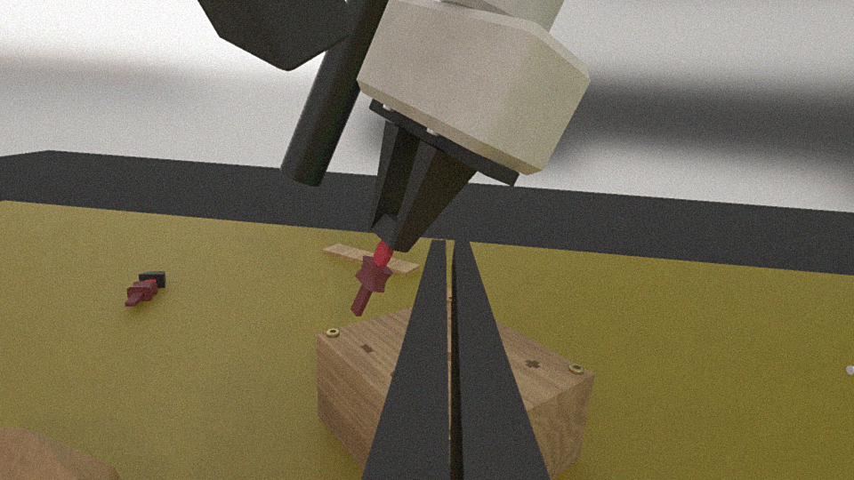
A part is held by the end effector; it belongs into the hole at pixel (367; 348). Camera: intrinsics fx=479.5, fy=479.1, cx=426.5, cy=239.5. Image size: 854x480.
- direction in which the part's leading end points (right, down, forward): [-0.43, 0.87, 0.24]
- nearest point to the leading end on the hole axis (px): x=367, y=339

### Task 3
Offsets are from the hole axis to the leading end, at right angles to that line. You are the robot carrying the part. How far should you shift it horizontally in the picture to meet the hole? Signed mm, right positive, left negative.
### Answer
+5.7 mm

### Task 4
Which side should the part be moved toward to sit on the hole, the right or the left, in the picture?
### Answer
right

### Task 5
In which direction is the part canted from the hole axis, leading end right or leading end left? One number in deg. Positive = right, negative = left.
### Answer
-22.0
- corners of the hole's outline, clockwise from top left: x=360, y=345, x=366, y=344, x=374, y=350, x=368, y=352
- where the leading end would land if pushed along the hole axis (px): x=355, y=321
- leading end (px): x=355, y=312

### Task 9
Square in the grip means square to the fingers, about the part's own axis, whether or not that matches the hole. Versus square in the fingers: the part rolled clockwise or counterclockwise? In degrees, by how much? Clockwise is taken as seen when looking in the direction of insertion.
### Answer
Hard to tell from this view: probably between 21.0° clockwise and 11.0° counterclockwise. I'd look again from closer, or from another side.

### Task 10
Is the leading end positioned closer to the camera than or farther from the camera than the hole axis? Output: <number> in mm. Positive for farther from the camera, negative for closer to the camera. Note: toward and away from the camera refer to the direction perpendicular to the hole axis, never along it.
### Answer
+25.9

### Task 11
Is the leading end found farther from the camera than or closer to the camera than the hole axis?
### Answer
farther
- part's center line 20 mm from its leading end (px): x=371, y=278

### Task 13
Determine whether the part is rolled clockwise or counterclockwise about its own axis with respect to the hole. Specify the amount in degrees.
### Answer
Can't tell exactly from this view: somewhere between 4.0° clockwise and 28.0° counterclockwise. I'd look again from closer, or from another side.
